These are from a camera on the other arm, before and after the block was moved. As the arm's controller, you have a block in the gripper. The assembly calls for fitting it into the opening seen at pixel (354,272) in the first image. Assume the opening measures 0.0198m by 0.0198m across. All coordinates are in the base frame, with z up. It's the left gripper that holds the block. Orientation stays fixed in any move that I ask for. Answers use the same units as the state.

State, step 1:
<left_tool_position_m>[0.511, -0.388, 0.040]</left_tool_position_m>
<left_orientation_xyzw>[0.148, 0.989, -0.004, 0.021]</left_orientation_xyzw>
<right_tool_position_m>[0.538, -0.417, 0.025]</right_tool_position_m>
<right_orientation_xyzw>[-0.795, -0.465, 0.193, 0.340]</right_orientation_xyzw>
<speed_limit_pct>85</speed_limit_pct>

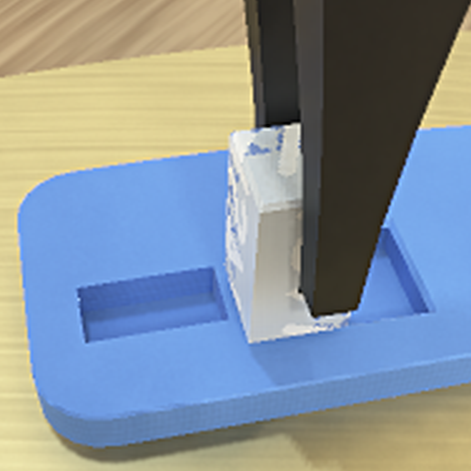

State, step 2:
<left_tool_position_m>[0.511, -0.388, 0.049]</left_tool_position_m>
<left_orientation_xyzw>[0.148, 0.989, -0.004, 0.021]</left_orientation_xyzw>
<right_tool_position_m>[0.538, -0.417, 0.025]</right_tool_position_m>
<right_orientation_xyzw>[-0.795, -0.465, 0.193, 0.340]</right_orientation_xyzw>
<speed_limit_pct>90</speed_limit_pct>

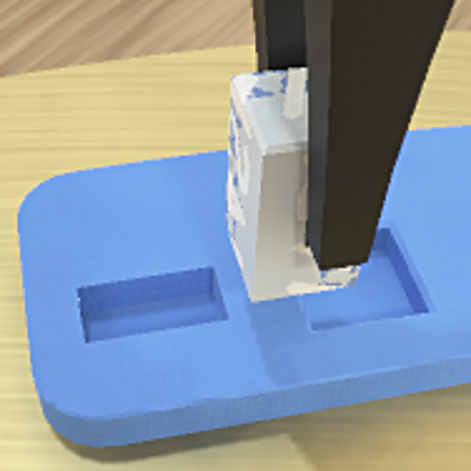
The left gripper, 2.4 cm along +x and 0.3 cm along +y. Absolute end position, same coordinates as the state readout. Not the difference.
[0.535, -0.385, 0.049]
